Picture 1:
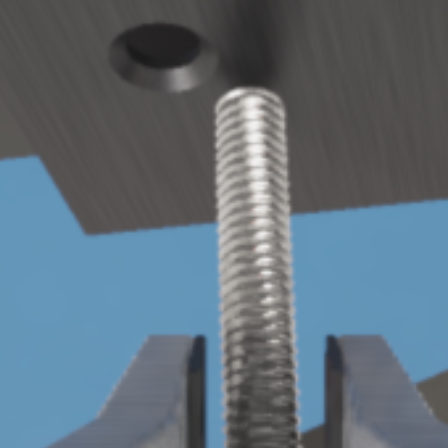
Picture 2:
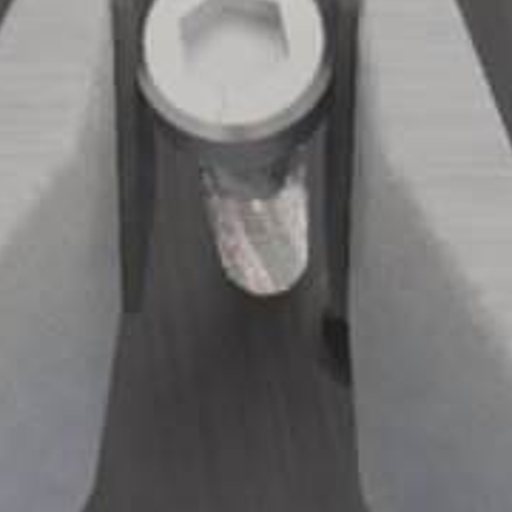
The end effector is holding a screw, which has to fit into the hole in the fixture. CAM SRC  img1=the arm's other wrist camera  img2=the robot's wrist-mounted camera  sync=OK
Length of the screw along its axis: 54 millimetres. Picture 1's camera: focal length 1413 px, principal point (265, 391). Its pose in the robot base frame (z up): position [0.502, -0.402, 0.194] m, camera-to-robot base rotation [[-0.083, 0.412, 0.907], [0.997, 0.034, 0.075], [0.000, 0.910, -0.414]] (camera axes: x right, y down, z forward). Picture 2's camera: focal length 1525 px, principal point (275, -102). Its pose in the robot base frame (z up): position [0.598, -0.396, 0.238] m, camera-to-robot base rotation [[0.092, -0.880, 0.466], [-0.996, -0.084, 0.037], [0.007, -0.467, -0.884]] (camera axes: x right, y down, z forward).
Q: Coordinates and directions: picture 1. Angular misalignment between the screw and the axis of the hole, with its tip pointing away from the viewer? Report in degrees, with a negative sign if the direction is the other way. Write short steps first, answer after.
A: If it were straight, the screw would be seen about 54° from end-on
It's seen about 53° from end-on
Its rear end leans 54 - 53 = 1° toward the viewer, so its tip points away from the viewer
Answer: 1
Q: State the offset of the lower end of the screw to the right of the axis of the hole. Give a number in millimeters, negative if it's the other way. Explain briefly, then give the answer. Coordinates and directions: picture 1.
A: Tip at (249, 106), hole at (162, 58)
Gap along the axis ≈ 2.4 mm
Pushed straight in, it lands at (249, 89)
Its miss has a component of 87.6 px to the right
Scale that way ≈ 8.87 px/mm
Offset = 87.6 / 8.87 = 9.9 mm
Answer: 9.9
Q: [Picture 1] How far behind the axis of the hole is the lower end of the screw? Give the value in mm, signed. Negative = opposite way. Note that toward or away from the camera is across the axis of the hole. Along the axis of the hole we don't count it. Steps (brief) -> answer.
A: Picture 1: tip at (249, 106), hole at (162, 58)
Picture 2: tip at (265, 253), hole at (369, 322)
Let g be the gap along the axis, d the offset away from picture 1's camera, and s the offset to the right in picture 1
s ≈ 9.9 mm
In picture 1 it looks 4.8 mm out along the axis: 0.79 g + 0.61 d - 0.02 s = 4.8
In picture 2 it looks 3.2 mm out along the axis: 0.22 g + 0.95 d - 0.23 s = 3.2
Solving: g = 2.3 mm, d = 5.2 mm
Answer: 5.2
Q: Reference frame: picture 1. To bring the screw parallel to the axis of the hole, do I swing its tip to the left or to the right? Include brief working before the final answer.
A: Tip at (249, 106)
30 mm back along its center line: (258, 339)
If it were straight, that would be at (248, 342)
The difference has a component of 9.8 px to the right
At about 9.52 px/mm, that's 9.8 / 9.52 = 1.0 mm
Its rear end leans asin(1.0 / 30) = 2° that way, so its tip points to the left
Answer: right
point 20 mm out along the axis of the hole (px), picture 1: (156, 213)
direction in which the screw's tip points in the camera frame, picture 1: [-0.04, -0.90, 0.44]
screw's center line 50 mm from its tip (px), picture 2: (237, 64)
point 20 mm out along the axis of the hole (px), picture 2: (384, 267)
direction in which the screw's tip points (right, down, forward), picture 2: [0.03, 0.45, 0.89]
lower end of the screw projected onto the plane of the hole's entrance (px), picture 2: (265, 259)
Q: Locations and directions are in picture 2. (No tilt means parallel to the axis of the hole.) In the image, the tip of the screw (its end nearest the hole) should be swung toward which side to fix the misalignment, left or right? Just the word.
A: left
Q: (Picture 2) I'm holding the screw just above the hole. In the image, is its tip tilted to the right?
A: Yes
